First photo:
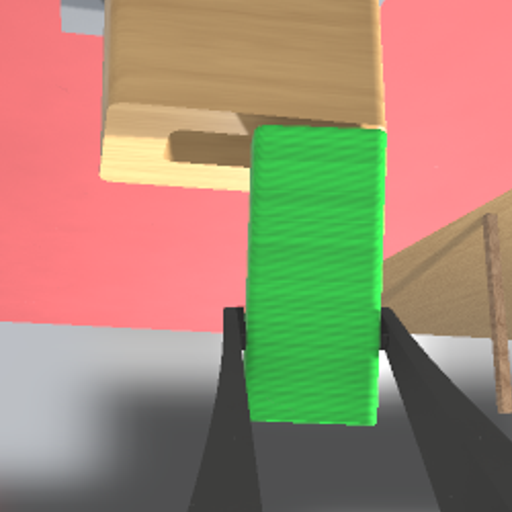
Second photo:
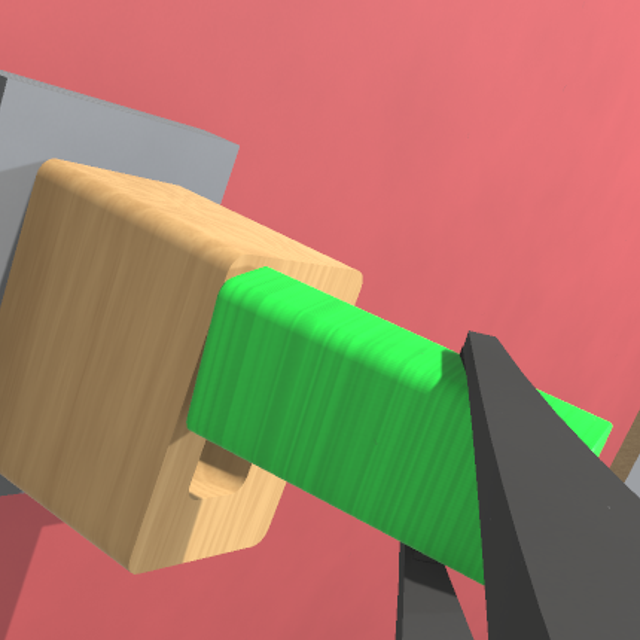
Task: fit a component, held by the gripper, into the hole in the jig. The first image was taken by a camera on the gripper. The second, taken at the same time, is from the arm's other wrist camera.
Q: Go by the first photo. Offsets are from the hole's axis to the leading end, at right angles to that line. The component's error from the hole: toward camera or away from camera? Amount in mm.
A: Toward camera, 10.8 mm.
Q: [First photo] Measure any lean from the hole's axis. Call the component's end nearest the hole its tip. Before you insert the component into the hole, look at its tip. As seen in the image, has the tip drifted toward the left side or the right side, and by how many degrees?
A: The right side, 3 degrees
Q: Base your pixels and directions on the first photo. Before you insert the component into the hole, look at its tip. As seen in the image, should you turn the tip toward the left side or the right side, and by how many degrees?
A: The left side, 3 degrees
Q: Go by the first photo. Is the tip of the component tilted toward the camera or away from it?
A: toward
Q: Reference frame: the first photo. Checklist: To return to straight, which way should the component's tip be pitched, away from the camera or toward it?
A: The tip should be pitched 11° away from the camera.
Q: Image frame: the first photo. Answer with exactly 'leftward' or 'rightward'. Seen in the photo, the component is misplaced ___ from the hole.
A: rightward
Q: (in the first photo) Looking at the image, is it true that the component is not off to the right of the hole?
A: No
